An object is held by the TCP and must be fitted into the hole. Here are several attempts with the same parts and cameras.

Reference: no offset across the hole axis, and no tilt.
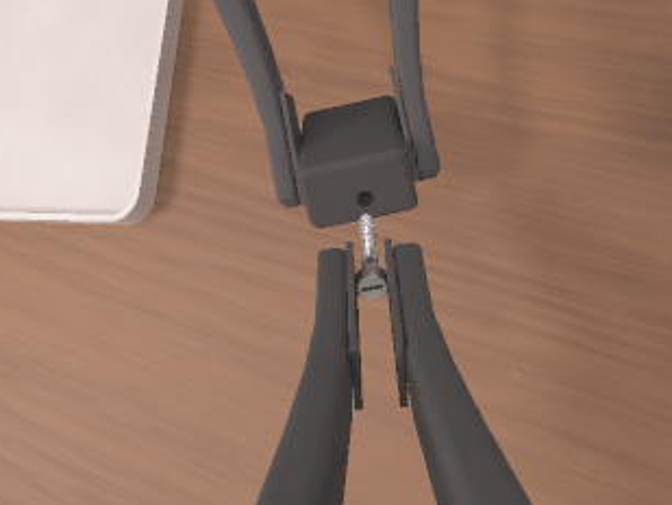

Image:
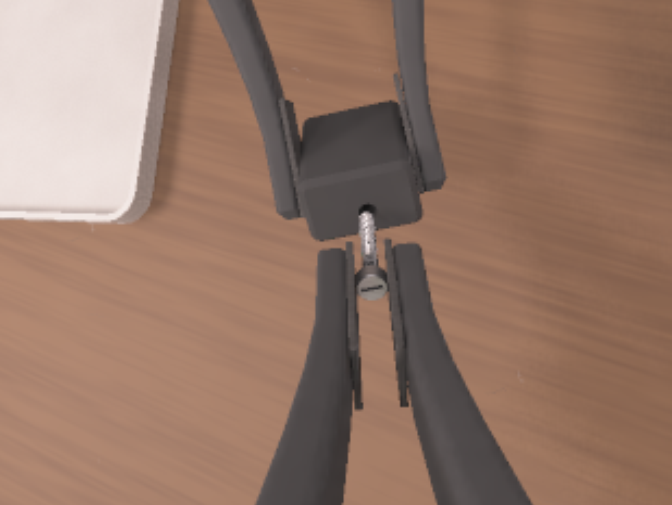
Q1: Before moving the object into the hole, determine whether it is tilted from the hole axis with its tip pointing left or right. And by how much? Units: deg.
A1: 0 deg

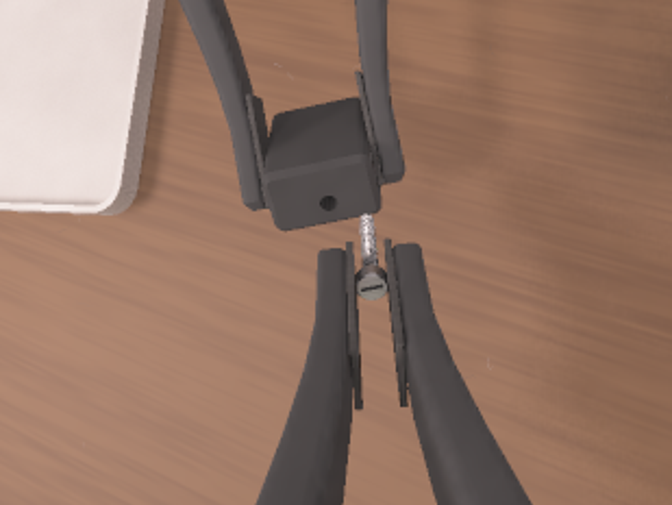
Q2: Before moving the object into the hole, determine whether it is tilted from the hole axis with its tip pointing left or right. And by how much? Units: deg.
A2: 0 deg

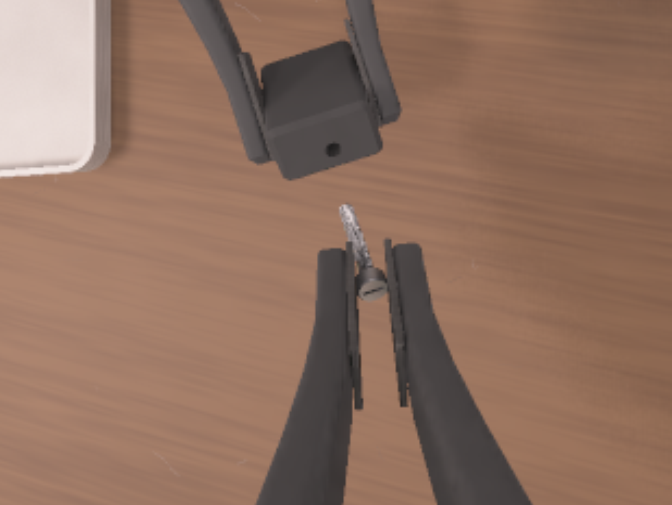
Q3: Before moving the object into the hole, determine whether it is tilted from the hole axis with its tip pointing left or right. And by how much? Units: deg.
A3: 4 deg left

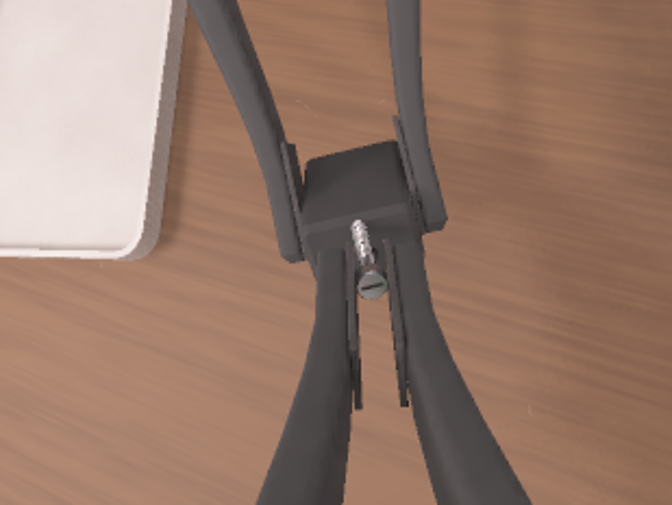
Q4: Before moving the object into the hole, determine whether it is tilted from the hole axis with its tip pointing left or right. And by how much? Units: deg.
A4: 5 deg left

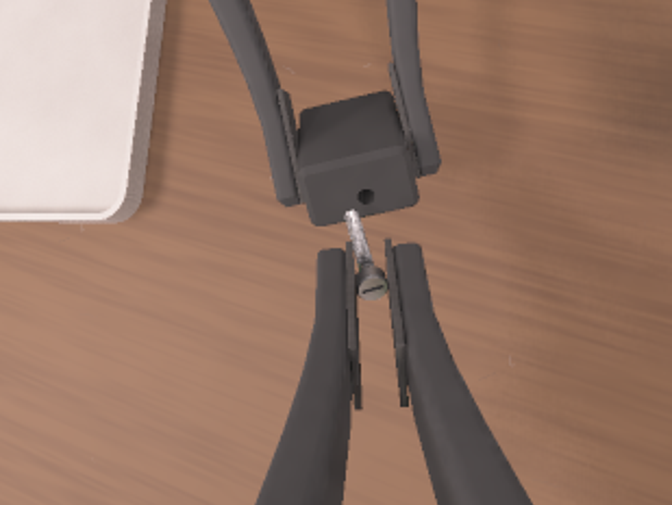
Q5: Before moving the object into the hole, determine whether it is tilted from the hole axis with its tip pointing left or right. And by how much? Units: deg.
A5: 6 deg left

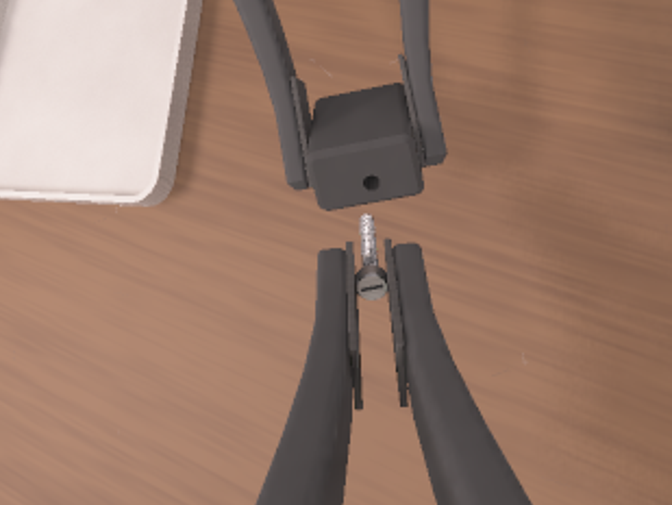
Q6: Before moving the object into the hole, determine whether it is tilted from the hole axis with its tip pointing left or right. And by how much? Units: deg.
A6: 2 deg left
